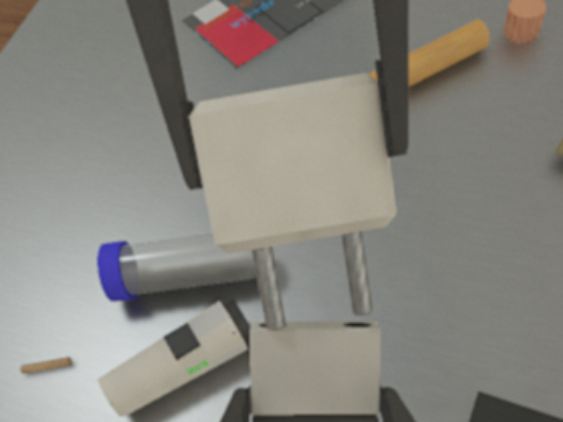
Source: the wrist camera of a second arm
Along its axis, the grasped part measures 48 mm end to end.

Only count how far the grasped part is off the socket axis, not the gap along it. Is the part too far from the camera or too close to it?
Too close to the camera, by 5.3 mm.

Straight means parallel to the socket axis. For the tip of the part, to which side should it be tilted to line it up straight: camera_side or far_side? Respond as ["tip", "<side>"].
["tip", "camera_side"]

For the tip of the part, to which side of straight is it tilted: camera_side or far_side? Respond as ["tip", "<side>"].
["tip", "far_side"]

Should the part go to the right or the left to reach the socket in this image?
The left

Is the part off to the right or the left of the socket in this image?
The right

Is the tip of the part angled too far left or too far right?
Too far right

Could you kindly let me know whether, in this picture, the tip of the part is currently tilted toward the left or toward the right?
The tip is tilted toward the right.
